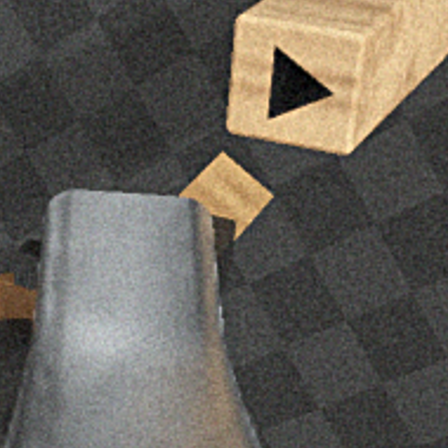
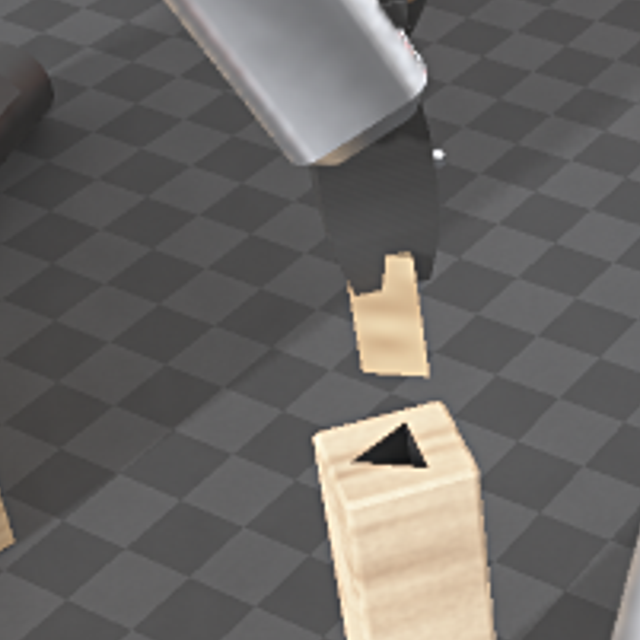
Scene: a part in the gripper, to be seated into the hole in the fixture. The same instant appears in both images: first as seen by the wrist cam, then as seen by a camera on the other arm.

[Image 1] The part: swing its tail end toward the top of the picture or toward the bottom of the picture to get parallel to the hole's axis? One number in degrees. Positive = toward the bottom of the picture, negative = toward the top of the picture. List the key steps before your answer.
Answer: Tip at [237, 186]
10 mm back along its center line: [188, 240]
If it were straight, that would be at [187, 231]
The difference has a component of 9.0 px toward the bottom of the picture
At about 12.43 px/mm, that's 9.0 / 12.43 = 0.7 mm
Its tail end leans asin(0.7 / 10) = 4° that way, so its tip points toward the top of the picture
Answer: -4

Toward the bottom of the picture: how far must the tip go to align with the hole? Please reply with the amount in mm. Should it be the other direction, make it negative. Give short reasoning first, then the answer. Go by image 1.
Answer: Tip at [237, 186], hole at [292, 86]
Gap along the axis ≈ 1.4 mm
Pushed straight in, it lands at [244, 180]
Its miss has a component of 101.0 px toward the bottom of the picture
Scale that way ≈ 12.38 px/mm
Offset = 101.0 / 12.38 = 8.2 mm
Answer: -8.2

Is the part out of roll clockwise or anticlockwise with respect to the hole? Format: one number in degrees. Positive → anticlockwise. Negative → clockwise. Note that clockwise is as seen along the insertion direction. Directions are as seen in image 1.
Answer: -3

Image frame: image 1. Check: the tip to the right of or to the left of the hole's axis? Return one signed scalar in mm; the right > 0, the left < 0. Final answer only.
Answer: -3.2
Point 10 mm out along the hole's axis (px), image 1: [243, 127]
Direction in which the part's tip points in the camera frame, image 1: [0.47, -0.55, 0.69]
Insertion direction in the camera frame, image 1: [0.47, -0.49, 0.73]
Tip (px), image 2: [401, 363]
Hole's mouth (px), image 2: [394, 450]
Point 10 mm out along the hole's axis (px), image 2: [380, 344]
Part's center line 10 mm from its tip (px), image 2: [385, 253]
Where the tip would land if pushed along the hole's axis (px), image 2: [403, 377]
